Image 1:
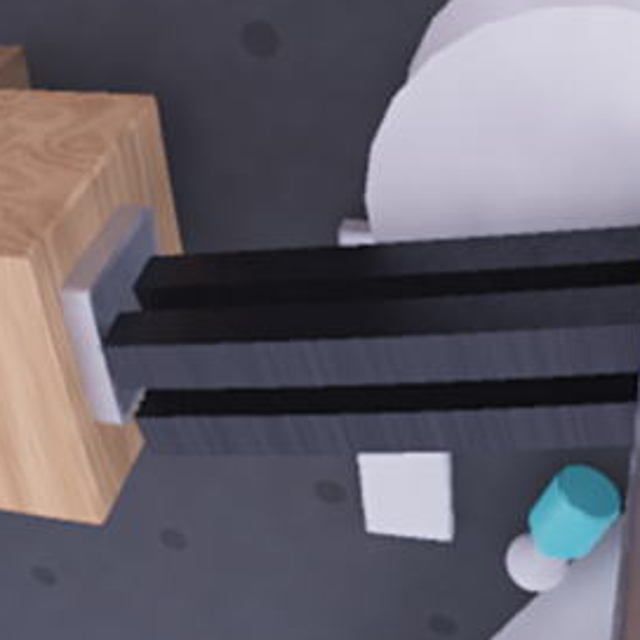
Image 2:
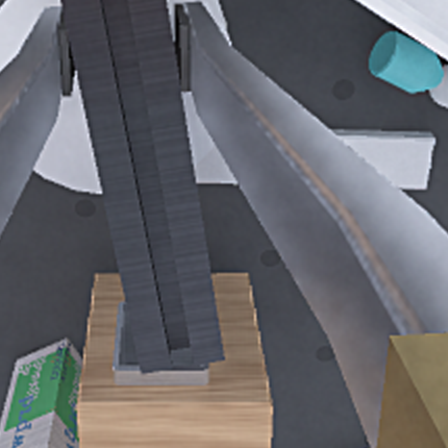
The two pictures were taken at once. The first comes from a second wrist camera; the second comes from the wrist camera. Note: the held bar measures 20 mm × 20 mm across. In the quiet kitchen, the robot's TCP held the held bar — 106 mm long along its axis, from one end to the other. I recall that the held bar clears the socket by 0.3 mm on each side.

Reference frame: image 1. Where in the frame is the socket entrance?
(135, 314)
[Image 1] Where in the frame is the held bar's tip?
(149, 355)
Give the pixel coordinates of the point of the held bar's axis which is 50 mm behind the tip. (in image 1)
(488, 342)
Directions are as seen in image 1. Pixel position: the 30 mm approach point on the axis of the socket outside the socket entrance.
(334, 330)
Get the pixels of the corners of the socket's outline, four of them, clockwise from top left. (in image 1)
(148, 213), (172, 330), (124, 416), (92, 295)
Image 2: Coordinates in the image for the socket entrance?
(161, 333)
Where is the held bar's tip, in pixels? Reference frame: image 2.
(179, 335)
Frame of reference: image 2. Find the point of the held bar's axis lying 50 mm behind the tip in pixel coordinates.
(146, 160)
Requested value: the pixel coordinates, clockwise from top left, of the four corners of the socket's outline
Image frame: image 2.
(123, 304), (199, 304), (204, 365), (118, 366)
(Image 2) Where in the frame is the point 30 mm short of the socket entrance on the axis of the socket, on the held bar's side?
(159, 233)
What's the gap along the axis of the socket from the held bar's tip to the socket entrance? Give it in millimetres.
3 mm
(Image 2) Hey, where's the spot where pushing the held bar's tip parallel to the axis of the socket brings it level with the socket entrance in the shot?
(179, 343)
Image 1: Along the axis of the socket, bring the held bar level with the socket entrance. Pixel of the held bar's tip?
(133, 353)
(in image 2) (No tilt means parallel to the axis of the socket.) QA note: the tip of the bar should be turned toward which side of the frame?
Left
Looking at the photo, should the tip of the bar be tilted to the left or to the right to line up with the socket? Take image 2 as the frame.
To the left.
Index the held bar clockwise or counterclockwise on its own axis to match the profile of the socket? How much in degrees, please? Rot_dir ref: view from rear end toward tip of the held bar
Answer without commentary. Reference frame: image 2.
Clockwise, 4 deg
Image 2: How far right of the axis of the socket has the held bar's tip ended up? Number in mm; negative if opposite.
+5
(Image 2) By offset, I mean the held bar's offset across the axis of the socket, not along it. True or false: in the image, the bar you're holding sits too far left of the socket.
False
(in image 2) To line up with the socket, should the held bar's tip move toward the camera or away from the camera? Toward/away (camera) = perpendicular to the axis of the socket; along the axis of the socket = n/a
Away
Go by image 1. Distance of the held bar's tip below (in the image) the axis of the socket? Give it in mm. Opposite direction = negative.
+6
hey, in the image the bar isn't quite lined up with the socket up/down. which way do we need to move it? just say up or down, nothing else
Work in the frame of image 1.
up
